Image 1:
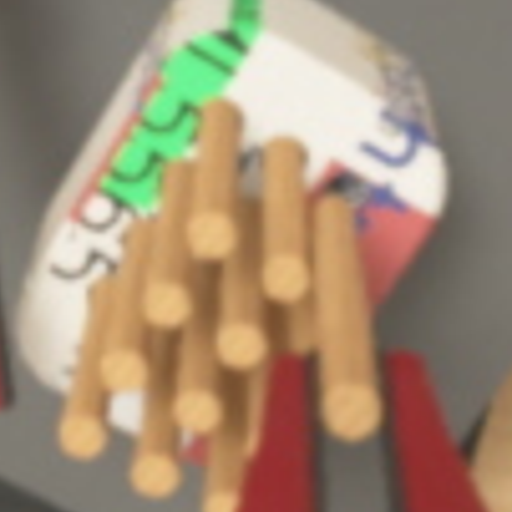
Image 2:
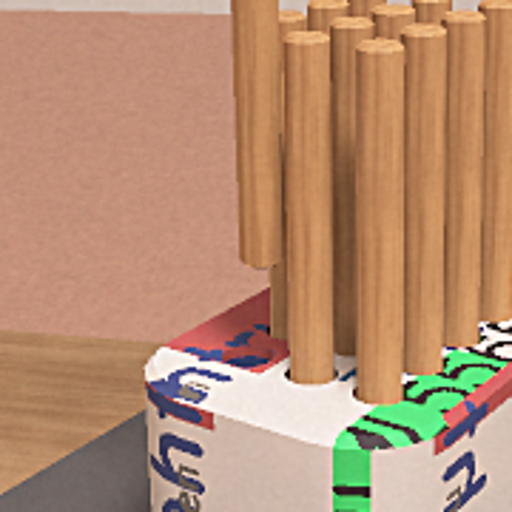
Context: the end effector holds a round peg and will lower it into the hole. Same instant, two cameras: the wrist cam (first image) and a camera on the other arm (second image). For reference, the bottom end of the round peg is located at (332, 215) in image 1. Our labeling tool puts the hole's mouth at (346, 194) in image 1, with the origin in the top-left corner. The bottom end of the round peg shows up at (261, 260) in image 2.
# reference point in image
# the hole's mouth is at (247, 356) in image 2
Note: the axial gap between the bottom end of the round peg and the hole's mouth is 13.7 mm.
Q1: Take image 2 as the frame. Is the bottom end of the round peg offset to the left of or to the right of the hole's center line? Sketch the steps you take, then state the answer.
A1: Tip at (261, 260), hole at (247, 356)
Gap along the axis ≈ 13.7 mm
Pushed straight in, it lands at (264, 363)
Its miss has a component of 16.1 px to the right
Scale that way ≈ 7.99 px/mm
Offset = 16.1 / 7.99 = 2.0 mm
=> right

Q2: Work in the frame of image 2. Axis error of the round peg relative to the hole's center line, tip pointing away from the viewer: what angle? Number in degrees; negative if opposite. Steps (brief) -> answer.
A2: If it were straight, the round peg would be seen about 69° from end-on
It's seen about 63° from end-on
Its rear end leans 69 - 63 = 6° toward the viewer, so its tip points away from the viewer
=> 6

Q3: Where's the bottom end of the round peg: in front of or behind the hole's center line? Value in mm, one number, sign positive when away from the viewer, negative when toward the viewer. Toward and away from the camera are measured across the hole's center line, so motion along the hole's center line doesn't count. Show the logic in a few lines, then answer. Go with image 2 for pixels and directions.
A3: Image 2: tip at (261, 260), hole at (247, 356)
Image 1: tip at (332, 215), hole at (346, 194)
Let g be the gap along the axis, d the offset away from image 2's camera, and s the offset to the right in image 2
s ≈ 2.0 mm
In image 2 it looks 11.5 mm out along the axis: 0.91 g + 0.41 d = 11.5
In image 1 it looks 2.4 mm out along the axis: 0.34 g + 0.94 d - 0.03 s = 2.4
Solving: g = 13.7 mm, d = -2.3 mm
=> -2.3
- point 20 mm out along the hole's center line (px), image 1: (352, 250)
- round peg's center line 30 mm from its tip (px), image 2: (255, 23)
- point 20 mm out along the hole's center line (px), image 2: (243, 205)
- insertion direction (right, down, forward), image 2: [0.03, 0.96, 0.29]
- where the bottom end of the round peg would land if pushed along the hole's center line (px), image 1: (329, 179)
